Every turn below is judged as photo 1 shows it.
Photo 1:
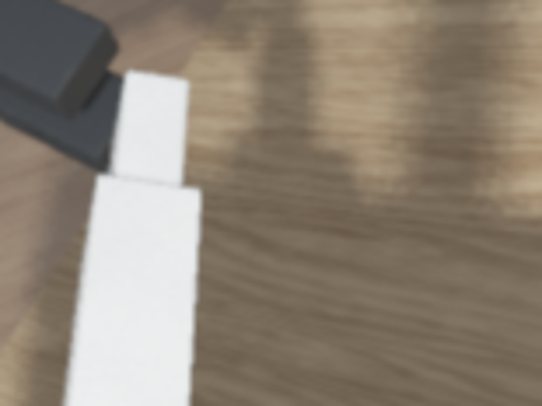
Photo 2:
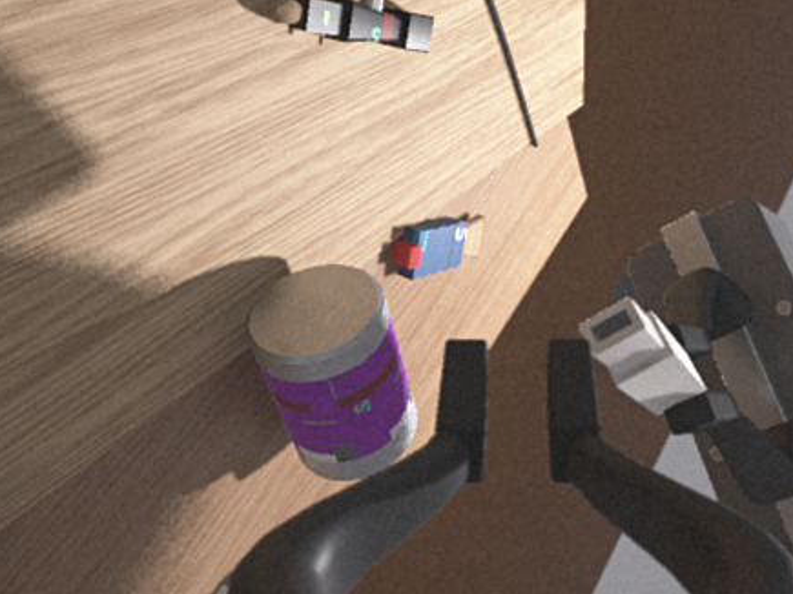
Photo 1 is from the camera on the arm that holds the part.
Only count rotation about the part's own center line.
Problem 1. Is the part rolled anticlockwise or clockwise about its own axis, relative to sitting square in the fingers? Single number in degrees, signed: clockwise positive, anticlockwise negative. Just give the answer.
8

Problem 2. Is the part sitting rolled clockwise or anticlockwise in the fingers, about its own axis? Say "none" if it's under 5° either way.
clockwise
